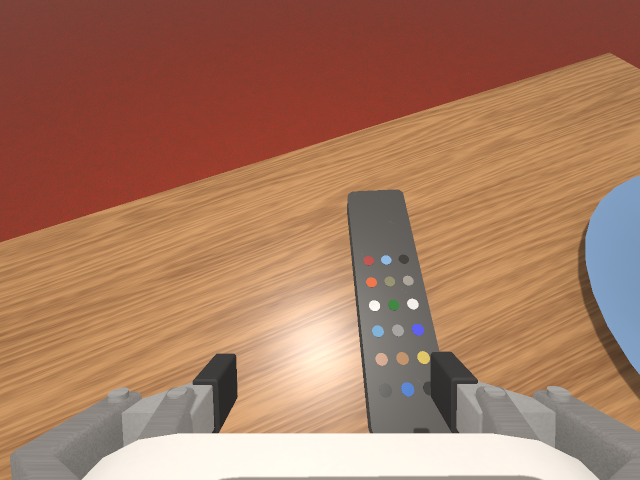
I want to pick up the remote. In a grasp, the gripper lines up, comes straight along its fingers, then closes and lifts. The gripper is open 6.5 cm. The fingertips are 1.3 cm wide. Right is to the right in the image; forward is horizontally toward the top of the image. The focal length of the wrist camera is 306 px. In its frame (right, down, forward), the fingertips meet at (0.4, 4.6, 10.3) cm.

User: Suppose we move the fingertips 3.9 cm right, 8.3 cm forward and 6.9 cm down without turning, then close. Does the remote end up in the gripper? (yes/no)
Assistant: no

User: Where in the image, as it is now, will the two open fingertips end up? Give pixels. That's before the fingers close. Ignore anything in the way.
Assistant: (339, 256) and (437, 255)

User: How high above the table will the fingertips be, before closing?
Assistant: 2.4 cm

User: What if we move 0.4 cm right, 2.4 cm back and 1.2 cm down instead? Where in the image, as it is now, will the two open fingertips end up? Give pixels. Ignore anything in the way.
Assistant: (247, 460) and (445, 461)

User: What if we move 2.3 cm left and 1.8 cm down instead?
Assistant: (192, 383) and (358, 382)

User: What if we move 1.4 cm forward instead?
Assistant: (243, 333) and (422, 331)

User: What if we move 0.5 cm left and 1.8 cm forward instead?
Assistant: (229, 324) and (405, 322)

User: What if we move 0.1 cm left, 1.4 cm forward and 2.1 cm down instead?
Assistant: (252, 348) and (407, 347)

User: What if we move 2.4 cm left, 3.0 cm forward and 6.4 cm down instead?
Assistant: (233, 335) and (346, 334)
